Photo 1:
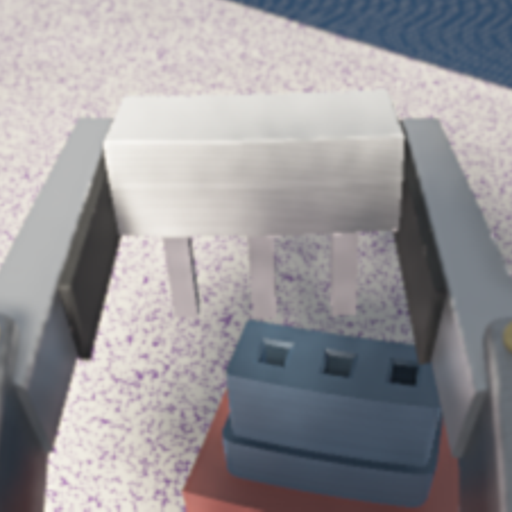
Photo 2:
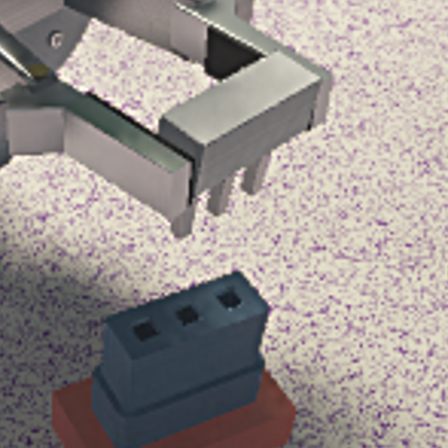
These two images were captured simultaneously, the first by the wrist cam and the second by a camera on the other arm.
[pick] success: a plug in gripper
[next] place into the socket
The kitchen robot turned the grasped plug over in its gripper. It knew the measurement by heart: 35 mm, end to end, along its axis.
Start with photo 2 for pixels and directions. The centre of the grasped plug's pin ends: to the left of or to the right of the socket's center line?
right

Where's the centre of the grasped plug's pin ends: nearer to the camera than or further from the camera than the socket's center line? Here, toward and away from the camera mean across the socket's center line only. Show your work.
Photo 2: bottom at (216, 210), socket at (188, 313)
Photo 1: bottom at (265, 309), socket at (338, 363)
Let g be the gap along the axis, d the offset away from photo 2's camera, and s the offset to the right in photo 2
s ≈ 2.6 mm
In photo 2 it looks 25.0 mm out along the axis: 0.67 g + 0.75 d - 0.01 s = 25.0
In photo 1 it looks 7.9 mm out along the axis: 0.63 g - 0.54 d + 0.56 s = 7.9
Solving: g = 22.0 mm, d = 13.7 mm
Answer: further

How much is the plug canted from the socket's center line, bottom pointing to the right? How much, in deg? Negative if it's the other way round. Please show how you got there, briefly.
Bottom at (216, 210)
30 mm back along its center line: (239, 112)
If it were straight, that would be at (233, 110)
The difference has a component of 6.3 px to the right
At about 4.67 px/mm, that's 6.3 / 4.67 = 1.3 mm
Its back end leans asin(1.3 / 30) = 2° that way, so its bottom points to the left
Answer: -2

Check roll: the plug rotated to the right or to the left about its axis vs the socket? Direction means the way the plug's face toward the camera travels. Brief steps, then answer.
Across its bottom, its midline runs from (210, 206) to (221, 215)
Matched to the socket, that would run from (212, 205) to (220, 215)
So it's rolled about 15° to the right
Answer: right

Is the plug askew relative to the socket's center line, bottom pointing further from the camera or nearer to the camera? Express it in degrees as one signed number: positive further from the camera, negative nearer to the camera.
1

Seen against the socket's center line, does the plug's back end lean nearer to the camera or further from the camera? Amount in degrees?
nearer, 1°

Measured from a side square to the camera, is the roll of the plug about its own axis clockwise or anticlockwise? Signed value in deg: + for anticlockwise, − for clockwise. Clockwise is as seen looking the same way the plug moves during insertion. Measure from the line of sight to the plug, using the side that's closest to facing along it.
-34

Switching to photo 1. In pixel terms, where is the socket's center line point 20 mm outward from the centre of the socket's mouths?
(343, 288)

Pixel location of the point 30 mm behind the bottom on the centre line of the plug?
(255, 147)

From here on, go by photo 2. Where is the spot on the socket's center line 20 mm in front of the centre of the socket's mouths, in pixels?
(197, 255)

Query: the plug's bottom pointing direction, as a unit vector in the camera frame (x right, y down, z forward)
[-0.04, 0.69, 0.73]

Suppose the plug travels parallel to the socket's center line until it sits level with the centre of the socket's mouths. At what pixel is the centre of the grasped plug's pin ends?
(205, 274)

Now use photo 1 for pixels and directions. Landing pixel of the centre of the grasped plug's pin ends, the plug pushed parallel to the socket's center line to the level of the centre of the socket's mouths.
(268, 392)

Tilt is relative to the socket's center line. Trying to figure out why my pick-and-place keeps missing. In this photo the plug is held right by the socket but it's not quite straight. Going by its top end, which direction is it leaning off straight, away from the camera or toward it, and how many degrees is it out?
Away from the camera, 2°
